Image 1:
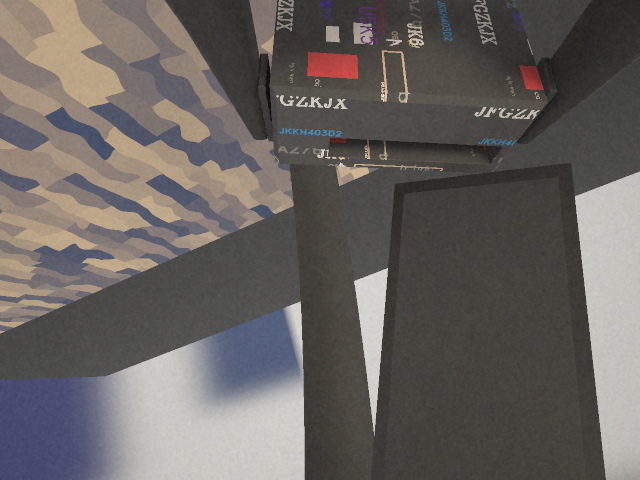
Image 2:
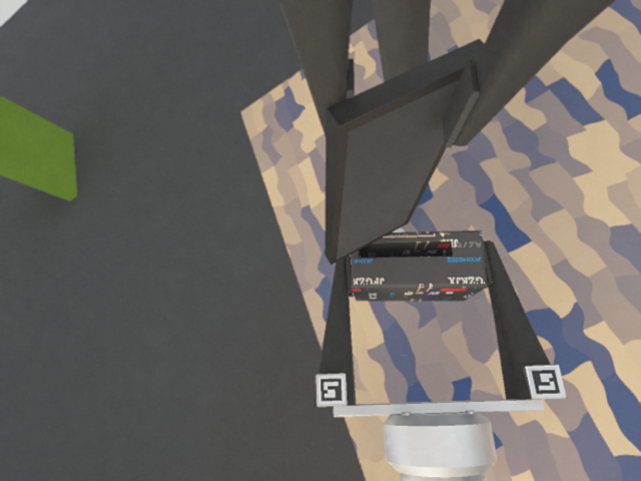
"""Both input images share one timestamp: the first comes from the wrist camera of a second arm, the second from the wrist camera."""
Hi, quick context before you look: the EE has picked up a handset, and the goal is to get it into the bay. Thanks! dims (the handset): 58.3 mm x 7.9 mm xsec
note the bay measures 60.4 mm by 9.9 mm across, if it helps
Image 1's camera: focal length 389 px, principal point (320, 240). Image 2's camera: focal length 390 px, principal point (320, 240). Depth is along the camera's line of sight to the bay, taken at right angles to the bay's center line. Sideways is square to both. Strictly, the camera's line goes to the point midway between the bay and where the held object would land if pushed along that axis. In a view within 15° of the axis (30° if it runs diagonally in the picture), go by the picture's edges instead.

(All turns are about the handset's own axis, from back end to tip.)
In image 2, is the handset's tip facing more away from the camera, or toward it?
Away
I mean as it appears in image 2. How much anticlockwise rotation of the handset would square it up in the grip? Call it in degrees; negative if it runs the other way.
-30
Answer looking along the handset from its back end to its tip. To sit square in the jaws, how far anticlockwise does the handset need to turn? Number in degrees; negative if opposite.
-30
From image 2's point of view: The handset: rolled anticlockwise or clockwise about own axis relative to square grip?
Anticlockwise
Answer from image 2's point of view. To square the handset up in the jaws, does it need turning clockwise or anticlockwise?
Clockwise
